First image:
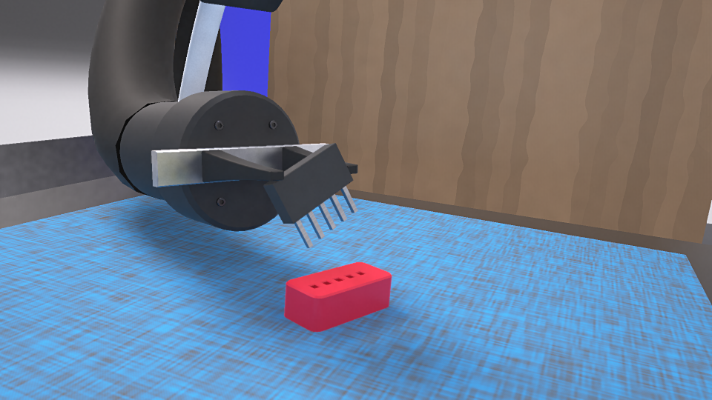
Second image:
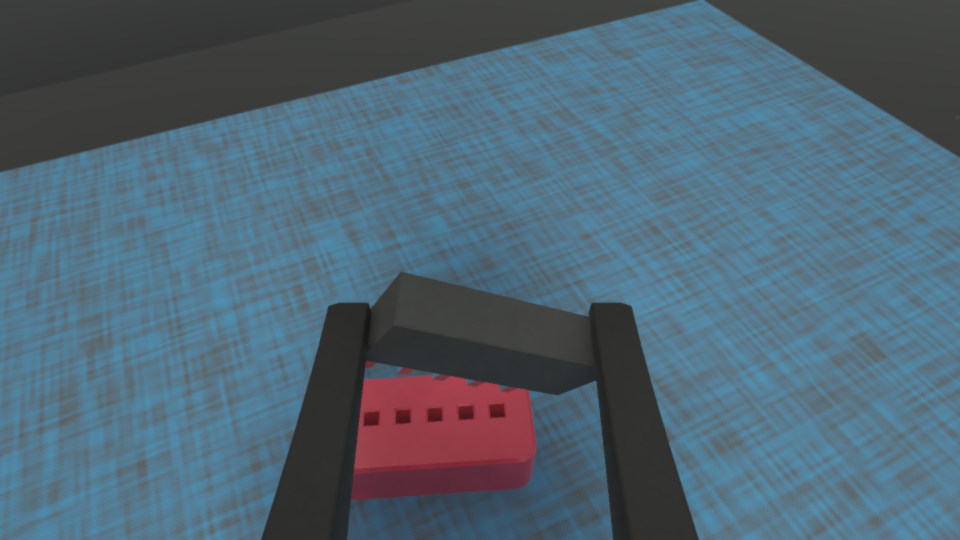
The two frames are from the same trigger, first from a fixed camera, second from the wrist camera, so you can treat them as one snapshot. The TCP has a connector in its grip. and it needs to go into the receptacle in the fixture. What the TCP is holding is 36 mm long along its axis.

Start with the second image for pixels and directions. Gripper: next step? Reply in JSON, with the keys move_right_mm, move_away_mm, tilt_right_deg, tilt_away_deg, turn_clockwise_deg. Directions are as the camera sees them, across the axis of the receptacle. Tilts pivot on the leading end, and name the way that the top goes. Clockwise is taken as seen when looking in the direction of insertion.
{"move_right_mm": -1.9, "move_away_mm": 4.4, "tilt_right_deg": -22, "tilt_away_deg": 20, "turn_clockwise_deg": -4}
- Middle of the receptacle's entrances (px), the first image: (338,279)
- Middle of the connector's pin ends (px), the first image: (333,228)
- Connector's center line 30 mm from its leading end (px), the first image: (306,175)
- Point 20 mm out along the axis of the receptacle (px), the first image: (341,240)
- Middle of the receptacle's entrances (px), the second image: (434,413)
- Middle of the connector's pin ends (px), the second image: (437,374)
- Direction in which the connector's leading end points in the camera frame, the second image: [-0.42, 0.38, 0.83]
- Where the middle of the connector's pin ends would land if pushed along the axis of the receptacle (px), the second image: (444,428)
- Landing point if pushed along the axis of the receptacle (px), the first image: (329,277)

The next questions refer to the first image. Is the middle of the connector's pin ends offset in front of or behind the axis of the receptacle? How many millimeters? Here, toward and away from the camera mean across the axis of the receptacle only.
Behind, 1 mm

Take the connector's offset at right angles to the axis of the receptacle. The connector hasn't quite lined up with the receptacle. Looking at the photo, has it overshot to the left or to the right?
It has overshot to the left.

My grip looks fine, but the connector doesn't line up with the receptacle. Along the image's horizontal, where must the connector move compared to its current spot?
To the right of it.
